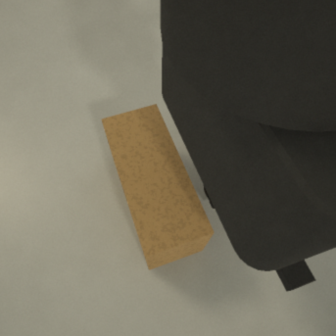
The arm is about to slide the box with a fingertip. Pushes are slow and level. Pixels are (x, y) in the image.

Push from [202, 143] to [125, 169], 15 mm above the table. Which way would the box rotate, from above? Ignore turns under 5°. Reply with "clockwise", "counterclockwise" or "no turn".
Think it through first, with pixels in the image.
In the image, it goes mostly left.
The center of mass is at [152, 186].
The push's line passes above the center of mass.
Pushing left, above the center of mass, turns it counterclockwise.
Answer: counterclockwise
